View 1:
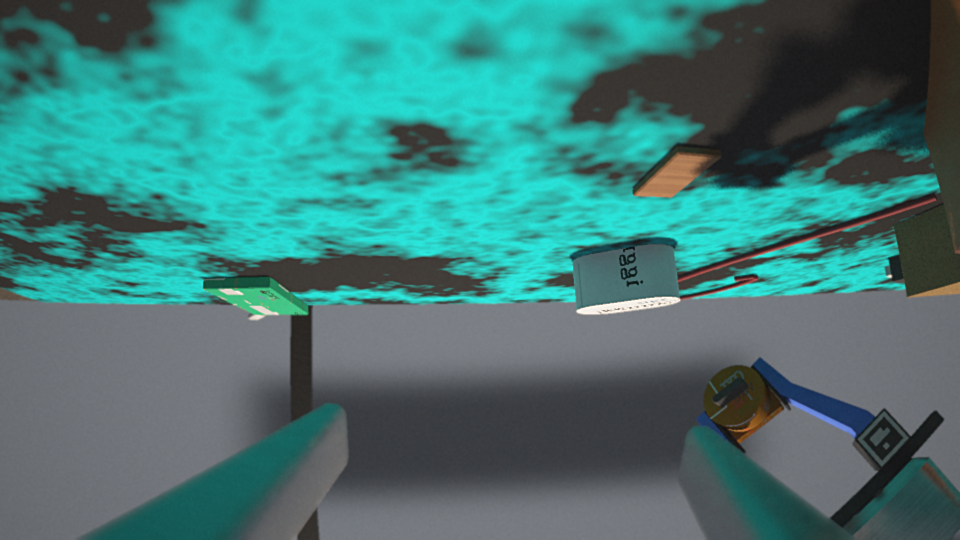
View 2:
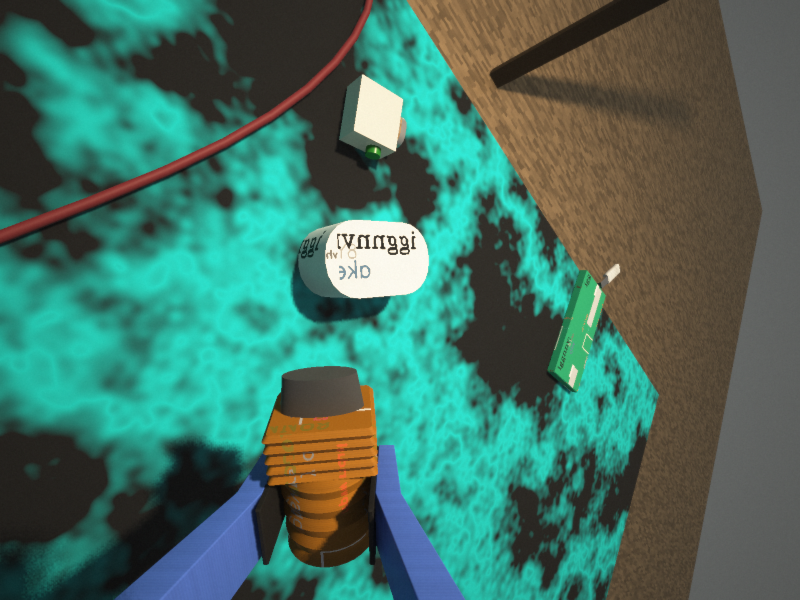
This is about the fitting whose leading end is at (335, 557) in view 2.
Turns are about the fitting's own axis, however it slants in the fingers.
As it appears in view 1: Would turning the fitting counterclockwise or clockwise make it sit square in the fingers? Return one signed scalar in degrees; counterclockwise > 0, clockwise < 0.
6.5

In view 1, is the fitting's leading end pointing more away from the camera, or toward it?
toward
